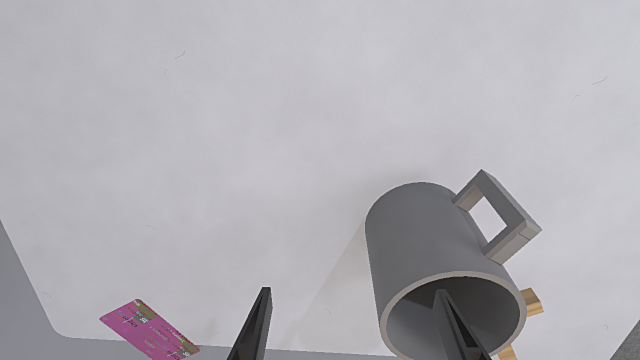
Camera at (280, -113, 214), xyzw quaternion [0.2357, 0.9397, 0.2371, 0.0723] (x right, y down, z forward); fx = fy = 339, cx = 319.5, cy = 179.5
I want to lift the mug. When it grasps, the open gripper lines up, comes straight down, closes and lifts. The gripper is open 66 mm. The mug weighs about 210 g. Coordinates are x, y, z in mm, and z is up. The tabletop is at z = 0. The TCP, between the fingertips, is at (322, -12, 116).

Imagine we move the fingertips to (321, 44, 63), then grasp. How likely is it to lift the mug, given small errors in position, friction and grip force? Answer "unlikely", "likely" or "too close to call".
likely

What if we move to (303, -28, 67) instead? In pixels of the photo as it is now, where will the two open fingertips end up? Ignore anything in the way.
(302, 190) and (434, 191)
